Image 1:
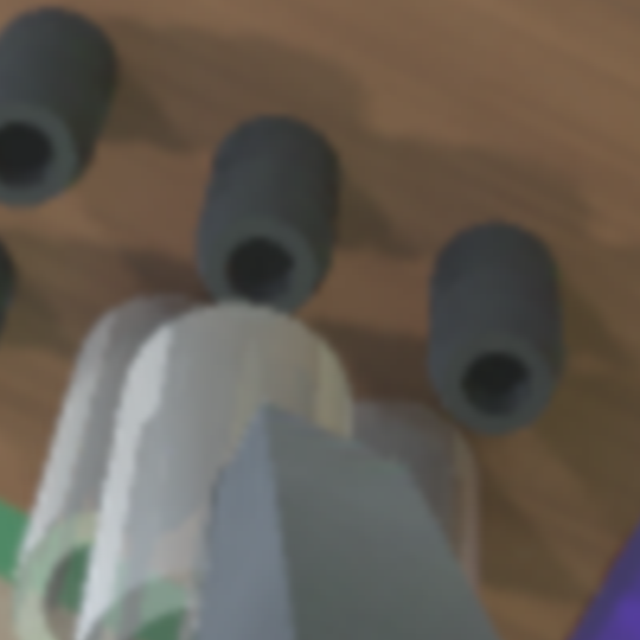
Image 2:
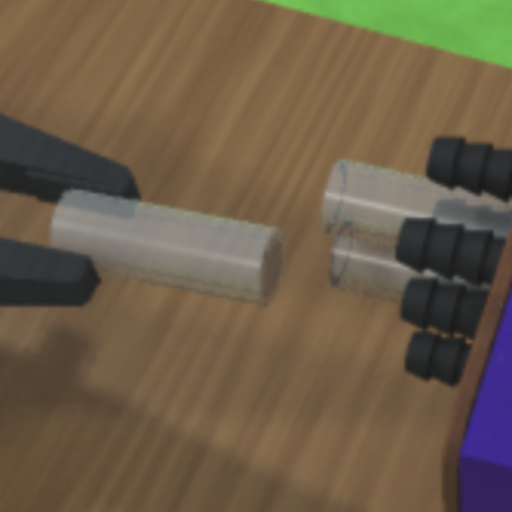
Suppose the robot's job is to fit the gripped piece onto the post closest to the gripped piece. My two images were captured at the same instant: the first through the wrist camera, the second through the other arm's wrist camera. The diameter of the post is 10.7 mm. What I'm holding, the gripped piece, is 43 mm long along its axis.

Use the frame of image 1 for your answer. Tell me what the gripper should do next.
It's lined up and straight, so push it straight on.
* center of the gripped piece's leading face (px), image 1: (236, 411)
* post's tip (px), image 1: (260, 270)
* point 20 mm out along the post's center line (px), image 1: (243, 371)
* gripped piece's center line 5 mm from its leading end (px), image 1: (233, 439)
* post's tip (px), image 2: (406, 298)
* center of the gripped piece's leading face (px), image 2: (273, 267)
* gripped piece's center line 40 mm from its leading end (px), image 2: (80, 229)
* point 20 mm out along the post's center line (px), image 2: (308, 275)
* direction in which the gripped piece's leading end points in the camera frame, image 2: [0.98, 0.19, -0.10]
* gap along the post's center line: 27.1 mm
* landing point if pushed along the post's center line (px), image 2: (406, 298)
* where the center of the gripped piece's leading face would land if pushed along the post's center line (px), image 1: (260, 270)
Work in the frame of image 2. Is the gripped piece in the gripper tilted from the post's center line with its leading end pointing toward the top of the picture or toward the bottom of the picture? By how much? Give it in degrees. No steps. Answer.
up, 1.9°
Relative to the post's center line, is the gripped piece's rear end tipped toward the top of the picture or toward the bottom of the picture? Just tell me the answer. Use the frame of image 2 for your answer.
down
